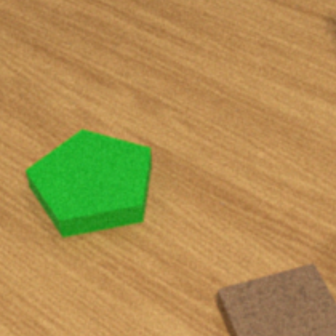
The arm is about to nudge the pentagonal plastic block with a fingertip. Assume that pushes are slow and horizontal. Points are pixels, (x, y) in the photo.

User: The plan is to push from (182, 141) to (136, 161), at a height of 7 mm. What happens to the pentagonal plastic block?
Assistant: It slides along with almost no turn.
